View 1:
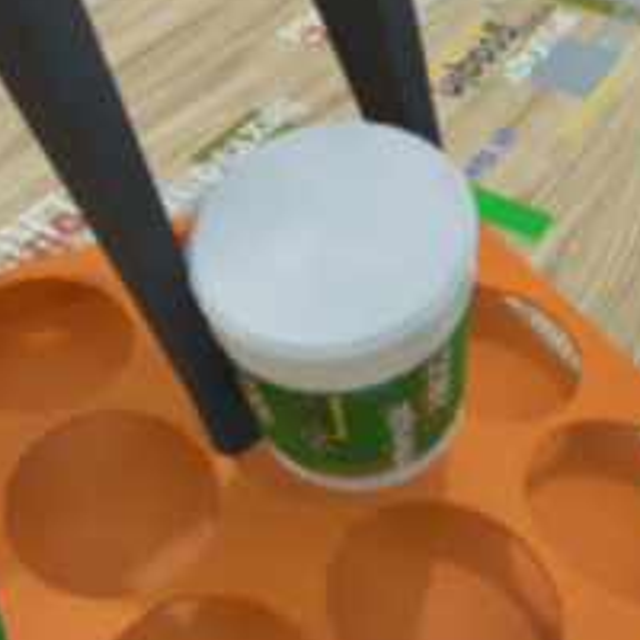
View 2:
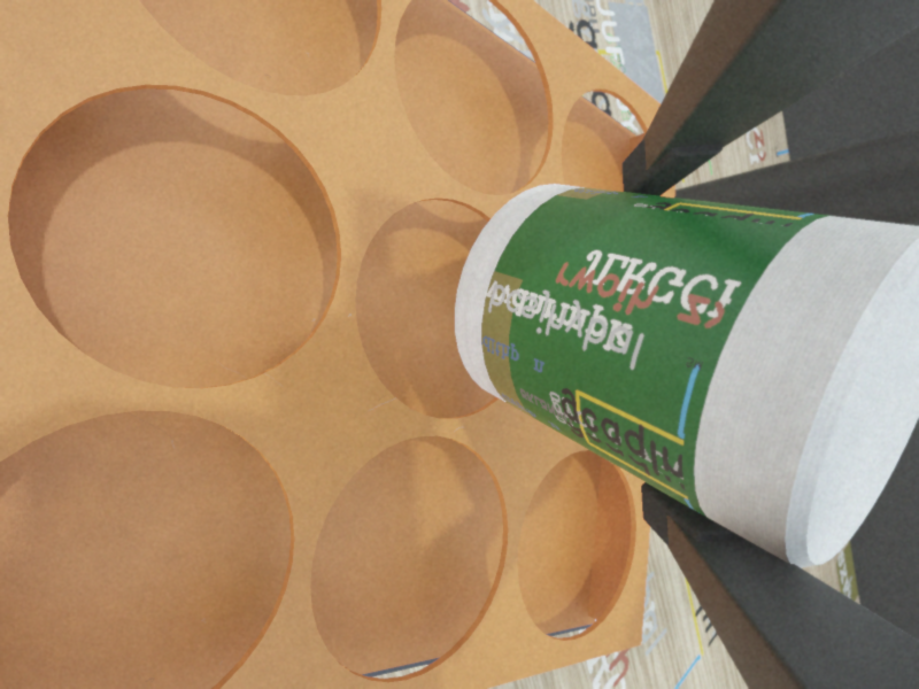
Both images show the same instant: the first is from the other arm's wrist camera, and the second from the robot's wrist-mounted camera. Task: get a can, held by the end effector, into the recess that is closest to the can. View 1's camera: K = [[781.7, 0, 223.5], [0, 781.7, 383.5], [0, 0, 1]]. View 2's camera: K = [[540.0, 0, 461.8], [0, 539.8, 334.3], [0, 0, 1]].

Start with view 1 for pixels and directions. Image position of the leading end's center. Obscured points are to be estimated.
(356, 396)

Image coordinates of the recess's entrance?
(315, 416)

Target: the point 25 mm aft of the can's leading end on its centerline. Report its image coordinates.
(349, 354)

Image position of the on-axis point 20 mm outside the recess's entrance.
(322, 375)

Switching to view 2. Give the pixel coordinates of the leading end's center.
(536, 295)

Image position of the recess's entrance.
(454, 308)

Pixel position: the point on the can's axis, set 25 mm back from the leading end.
(612, 320)

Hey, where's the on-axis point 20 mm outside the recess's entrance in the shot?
(502, 302)

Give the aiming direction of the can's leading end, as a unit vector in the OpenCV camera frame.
[-0.61, -0.29, 0.73]

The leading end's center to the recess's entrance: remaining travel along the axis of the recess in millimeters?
20.6 mm

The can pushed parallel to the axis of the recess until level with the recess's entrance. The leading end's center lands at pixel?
(486, 301)

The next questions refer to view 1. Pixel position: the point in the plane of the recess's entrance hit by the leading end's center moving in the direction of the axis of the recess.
(346, 437)

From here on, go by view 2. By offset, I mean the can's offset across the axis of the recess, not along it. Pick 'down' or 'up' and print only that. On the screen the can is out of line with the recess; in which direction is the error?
up

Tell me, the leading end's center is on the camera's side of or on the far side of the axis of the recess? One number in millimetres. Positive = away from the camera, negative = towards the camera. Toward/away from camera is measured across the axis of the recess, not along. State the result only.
+12.0

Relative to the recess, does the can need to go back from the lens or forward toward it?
Forward toward the lens, 12.0 mm.
